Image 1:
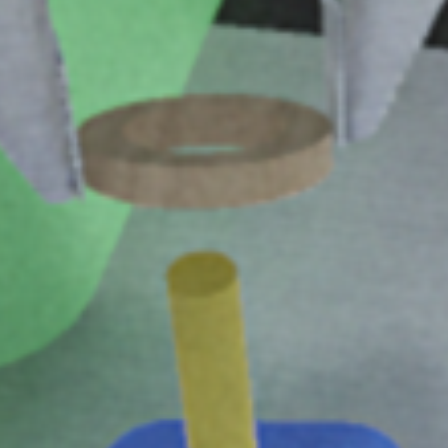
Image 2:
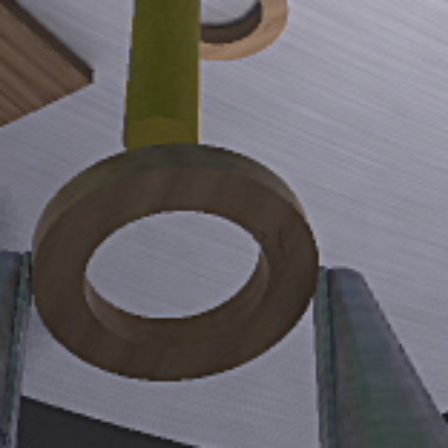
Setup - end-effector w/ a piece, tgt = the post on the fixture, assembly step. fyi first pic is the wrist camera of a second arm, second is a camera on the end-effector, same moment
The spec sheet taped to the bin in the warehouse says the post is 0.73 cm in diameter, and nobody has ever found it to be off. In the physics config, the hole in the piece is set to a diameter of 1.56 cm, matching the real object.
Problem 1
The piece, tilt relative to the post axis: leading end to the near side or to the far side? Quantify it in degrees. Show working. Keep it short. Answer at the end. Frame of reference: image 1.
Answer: If it were straight, the piece would be seen about 53° from end-on
It's seen about 72° from end-on
Its back end leans 72 - 53 = 19° to the far side, so its leading end points to the near side
So: 19 degrees to the near side
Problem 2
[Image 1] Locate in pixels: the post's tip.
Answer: (201, 273)
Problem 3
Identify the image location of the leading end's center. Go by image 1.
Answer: (205, 169)
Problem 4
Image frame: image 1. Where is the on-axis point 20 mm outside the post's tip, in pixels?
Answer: (182, 111)
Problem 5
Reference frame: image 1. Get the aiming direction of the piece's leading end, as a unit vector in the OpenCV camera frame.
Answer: [0.01, 0.93, 0.36]
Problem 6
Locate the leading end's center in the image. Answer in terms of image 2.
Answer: (171, 254)
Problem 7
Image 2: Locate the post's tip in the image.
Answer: (160, 141)
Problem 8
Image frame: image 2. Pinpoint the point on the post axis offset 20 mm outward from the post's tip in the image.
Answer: (151, 316)
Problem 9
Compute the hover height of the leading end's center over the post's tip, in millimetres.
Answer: 13.1
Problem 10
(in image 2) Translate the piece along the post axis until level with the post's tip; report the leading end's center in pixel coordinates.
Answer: (175, 145)
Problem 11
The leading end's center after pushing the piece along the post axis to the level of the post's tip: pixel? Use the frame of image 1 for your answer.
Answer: (217, 272)
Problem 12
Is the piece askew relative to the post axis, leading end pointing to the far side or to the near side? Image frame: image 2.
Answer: far side
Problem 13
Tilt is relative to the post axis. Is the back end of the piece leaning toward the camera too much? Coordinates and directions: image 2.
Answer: Yes
